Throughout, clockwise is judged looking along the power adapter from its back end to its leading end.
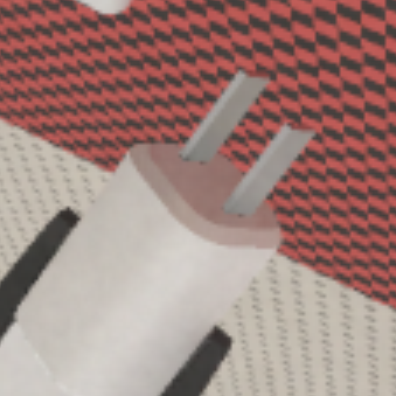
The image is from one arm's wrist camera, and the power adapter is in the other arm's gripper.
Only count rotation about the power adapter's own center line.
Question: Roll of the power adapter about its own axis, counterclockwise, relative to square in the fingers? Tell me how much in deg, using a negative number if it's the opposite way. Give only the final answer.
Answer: +28
